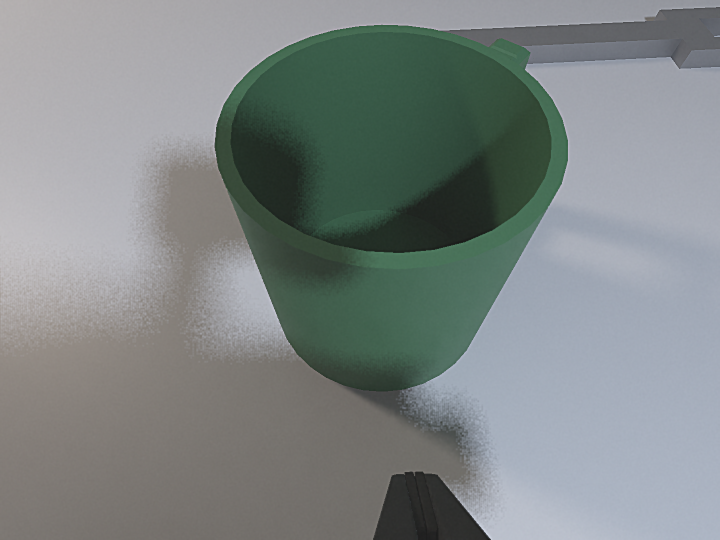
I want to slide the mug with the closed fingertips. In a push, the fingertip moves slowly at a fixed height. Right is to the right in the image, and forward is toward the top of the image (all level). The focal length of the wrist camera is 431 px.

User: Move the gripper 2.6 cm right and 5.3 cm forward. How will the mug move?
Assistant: It slides, and turns counterclockwise by about 15° (seen from above).

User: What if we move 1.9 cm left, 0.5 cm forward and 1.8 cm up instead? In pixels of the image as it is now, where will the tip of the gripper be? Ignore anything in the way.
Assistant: (323, 447)

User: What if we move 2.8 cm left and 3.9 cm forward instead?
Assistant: (300, 326)

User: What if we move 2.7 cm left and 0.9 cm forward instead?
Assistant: (298, 444)

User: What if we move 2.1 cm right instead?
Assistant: (506, 485)

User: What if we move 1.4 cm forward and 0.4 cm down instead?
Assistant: (409, 425)

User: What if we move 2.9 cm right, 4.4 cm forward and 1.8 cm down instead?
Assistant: (490, 335)
